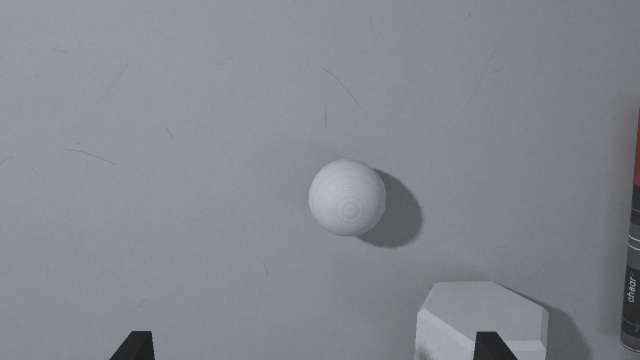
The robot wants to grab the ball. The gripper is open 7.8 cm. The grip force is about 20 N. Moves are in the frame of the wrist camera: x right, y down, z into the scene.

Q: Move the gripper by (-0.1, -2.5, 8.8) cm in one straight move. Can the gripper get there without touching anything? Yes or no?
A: Yes

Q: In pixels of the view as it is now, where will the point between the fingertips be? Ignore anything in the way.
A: (315, 218)
